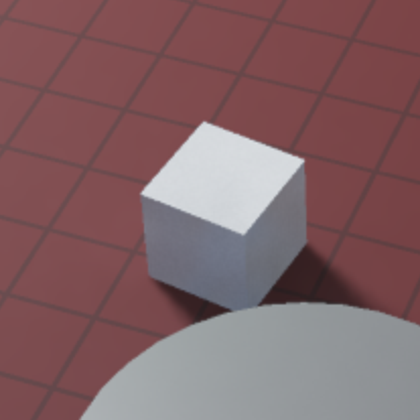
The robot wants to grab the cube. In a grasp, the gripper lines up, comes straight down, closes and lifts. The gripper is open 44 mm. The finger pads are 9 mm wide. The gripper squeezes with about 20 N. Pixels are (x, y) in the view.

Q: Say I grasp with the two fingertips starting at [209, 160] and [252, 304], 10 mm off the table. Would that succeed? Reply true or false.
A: true
